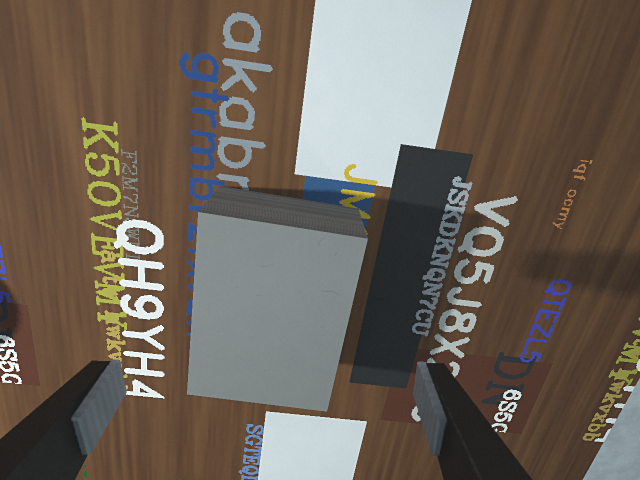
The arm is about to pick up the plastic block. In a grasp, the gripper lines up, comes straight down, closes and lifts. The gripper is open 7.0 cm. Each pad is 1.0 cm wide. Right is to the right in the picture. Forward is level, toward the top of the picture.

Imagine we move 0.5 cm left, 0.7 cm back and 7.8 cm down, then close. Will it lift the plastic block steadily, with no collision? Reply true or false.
true
